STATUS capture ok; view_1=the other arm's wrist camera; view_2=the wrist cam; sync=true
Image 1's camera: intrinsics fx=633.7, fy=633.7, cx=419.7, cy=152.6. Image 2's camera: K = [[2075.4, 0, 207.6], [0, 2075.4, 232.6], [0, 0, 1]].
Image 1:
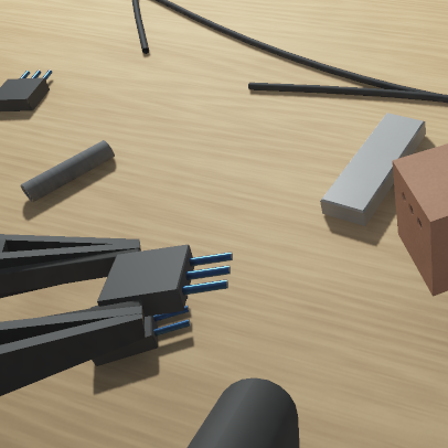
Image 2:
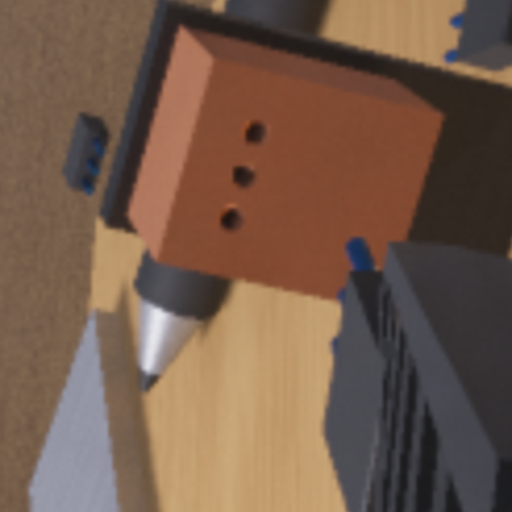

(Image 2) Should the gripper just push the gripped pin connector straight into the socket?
No. Tilt the gripped pin connector's back end 4° right and 13° toward the top of the picture, pivoting on its tip. Turn it 12° clockwise, as seen from its back end. Then guide it straight in.
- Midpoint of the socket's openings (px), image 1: (411, 209)
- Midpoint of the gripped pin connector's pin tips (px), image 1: (229, 269)
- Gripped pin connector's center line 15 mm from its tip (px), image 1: (161, 279)
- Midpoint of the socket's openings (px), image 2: (243, 176)
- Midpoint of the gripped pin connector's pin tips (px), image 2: (348, 295)
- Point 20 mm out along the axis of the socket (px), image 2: (285, 224)
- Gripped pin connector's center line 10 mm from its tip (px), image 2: (369, 354)
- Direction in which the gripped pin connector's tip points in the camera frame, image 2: [-0.12, -0.48, 0.87]
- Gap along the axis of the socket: 45 mm
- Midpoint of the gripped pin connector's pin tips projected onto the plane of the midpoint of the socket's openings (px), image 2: (243, 175)
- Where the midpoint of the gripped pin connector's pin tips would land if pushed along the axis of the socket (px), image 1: (411, 209)

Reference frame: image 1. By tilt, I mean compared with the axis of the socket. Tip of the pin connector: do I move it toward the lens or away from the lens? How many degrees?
Away from the lens, 9°

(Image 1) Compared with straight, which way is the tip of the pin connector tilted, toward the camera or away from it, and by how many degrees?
Toward the camera, 9°

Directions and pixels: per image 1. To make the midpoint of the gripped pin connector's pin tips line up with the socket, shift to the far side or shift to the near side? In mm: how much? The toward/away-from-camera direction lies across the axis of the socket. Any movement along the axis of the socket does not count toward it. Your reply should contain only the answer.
0 mm

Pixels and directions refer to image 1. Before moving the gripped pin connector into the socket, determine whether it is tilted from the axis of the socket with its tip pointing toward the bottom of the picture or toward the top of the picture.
Down

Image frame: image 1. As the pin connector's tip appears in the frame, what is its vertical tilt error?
Tip tilted down
